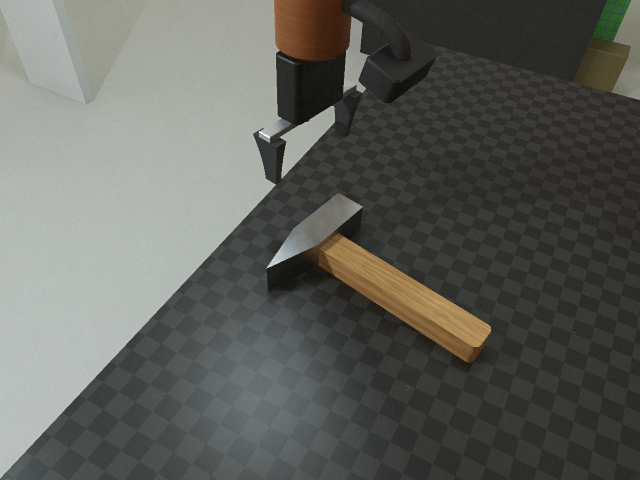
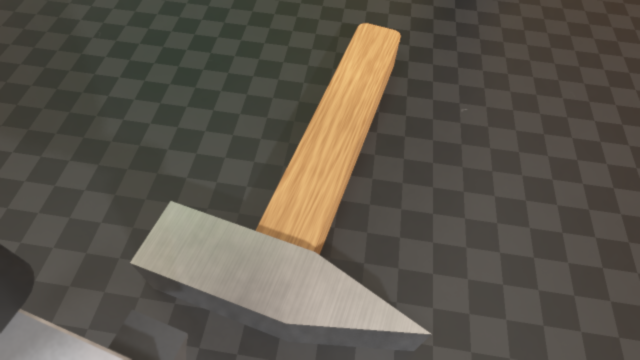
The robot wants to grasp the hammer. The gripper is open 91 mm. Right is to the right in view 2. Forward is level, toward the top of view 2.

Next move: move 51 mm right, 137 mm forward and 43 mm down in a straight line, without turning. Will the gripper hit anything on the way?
Yes
